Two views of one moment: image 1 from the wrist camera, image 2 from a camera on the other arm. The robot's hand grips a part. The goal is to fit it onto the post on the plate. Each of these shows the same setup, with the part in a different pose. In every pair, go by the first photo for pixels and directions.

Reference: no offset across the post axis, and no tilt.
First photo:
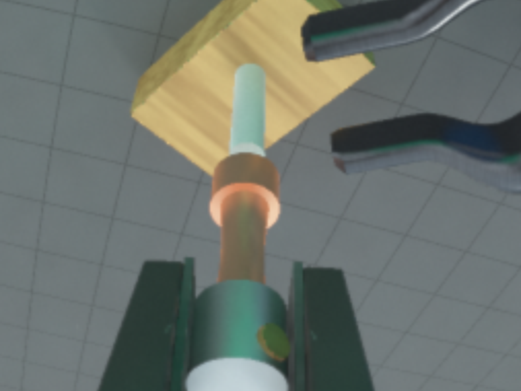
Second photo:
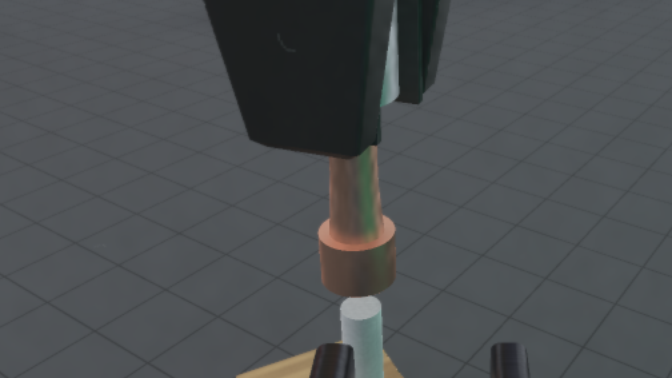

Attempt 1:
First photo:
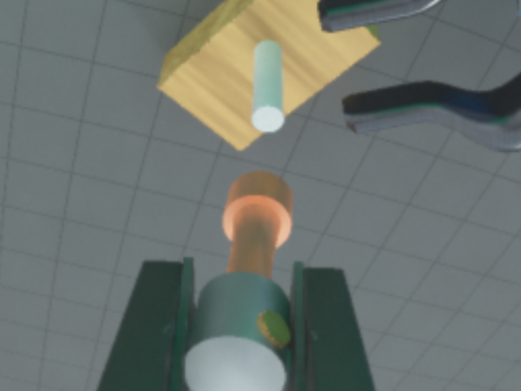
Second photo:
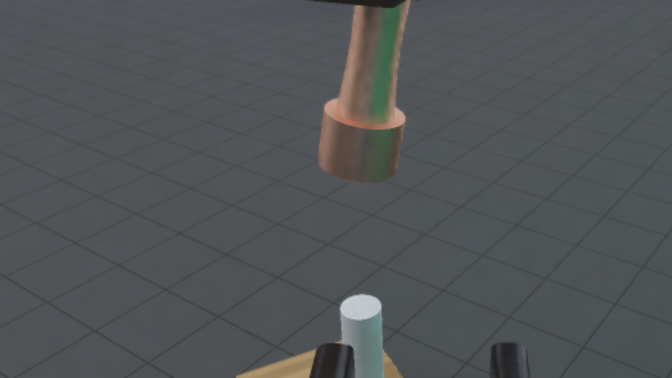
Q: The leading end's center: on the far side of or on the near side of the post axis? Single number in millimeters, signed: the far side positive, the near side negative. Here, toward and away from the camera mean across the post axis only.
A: -0.1

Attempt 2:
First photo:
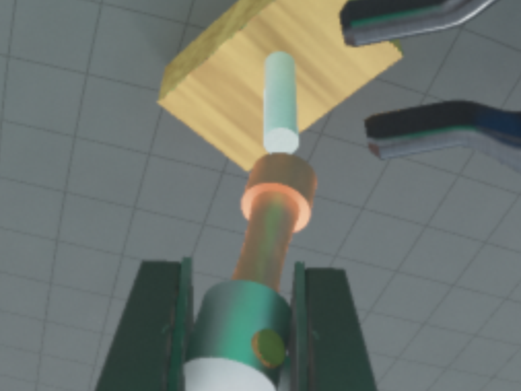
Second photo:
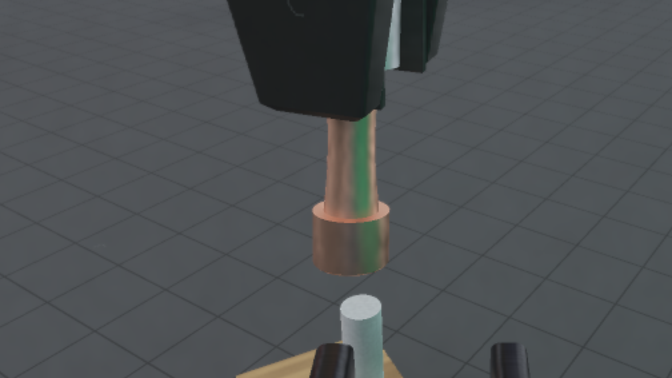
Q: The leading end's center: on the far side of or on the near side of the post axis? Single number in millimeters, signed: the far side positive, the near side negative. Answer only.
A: 1.2

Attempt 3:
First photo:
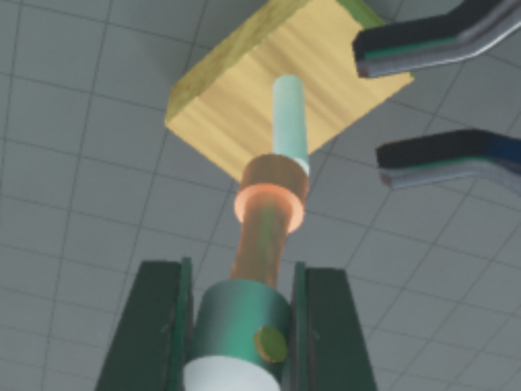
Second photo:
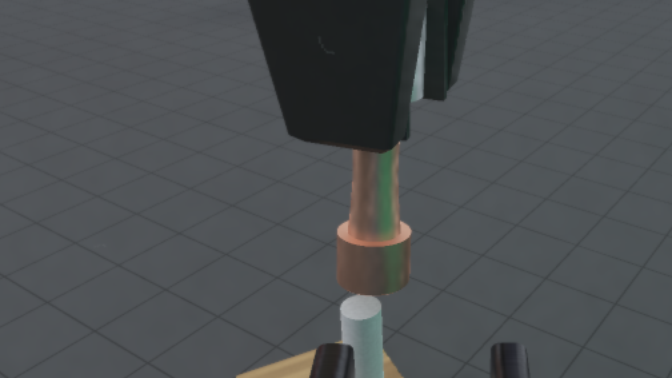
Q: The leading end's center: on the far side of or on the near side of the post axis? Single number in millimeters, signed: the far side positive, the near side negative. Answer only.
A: -1.5

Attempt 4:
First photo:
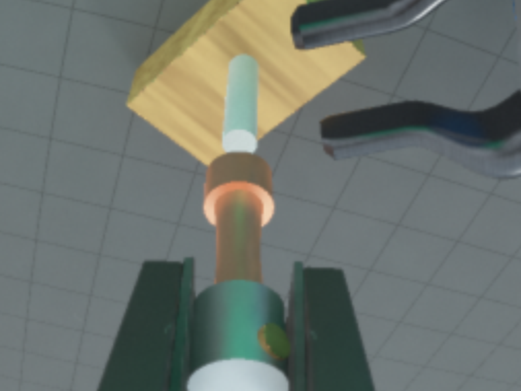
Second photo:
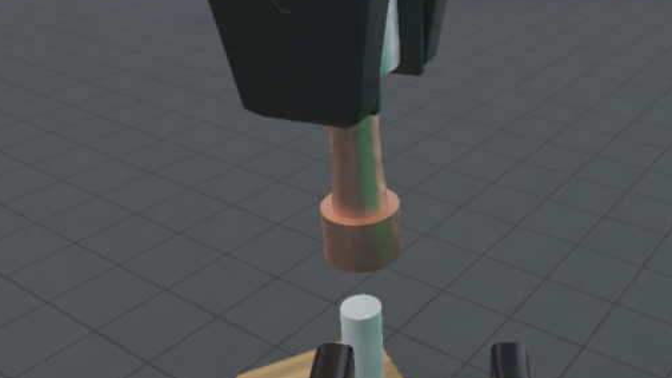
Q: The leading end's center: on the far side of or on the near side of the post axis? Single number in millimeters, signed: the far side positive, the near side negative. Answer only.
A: -1.2

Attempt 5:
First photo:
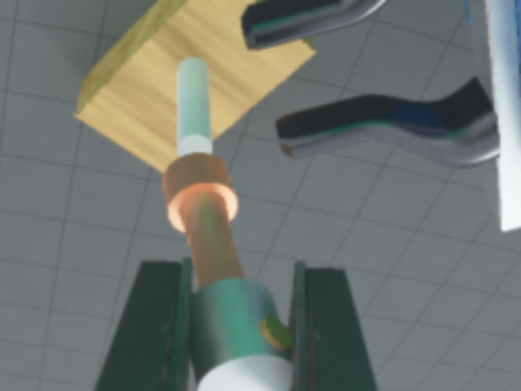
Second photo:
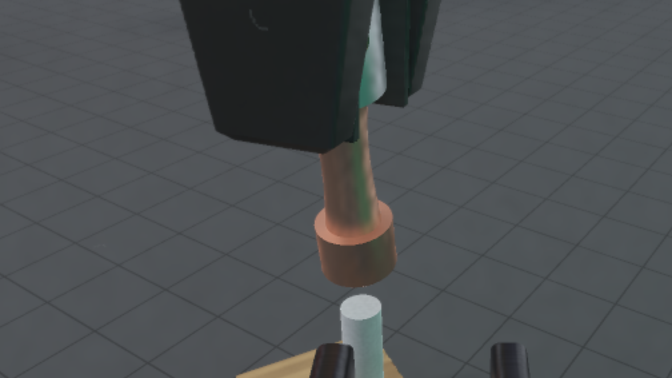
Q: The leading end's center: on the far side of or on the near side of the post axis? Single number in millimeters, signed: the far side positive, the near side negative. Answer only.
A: -0.2
